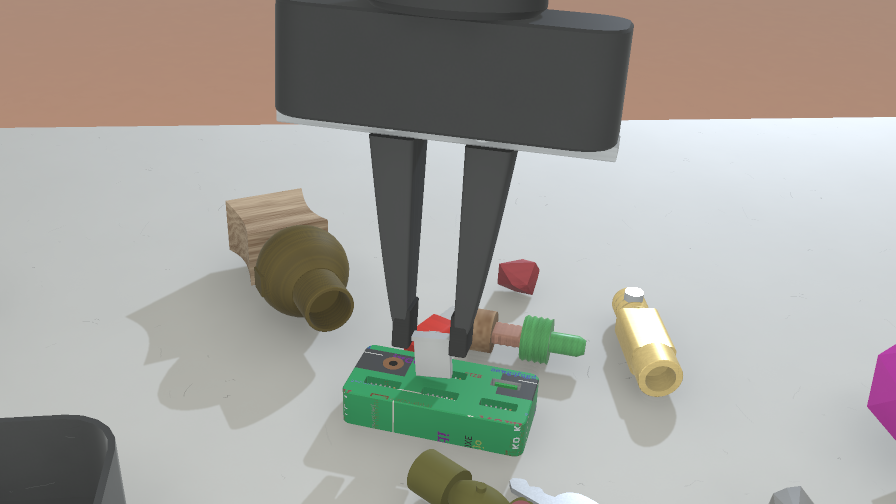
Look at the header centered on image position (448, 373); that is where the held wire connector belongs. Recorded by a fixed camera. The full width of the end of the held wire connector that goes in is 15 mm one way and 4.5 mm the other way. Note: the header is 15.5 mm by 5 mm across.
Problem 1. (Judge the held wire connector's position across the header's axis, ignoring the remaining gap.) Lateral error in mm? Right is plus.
-6.1 mm

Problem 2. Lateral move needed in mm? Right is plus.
6.1 mm

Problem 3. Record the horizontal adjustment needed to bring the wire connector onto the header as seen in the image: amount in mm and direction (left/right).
6.1 mm right

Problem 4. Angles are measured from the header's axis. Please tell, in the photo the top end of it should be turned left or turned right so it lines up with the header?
right

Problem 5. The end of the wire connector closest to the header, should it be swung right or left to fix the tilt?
It should be swung left.

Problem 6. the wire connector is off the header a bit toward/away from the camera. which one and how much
toward, 3.6 mm

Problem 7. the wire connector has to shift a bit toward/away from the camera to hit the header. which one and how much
away, 3.6 mm
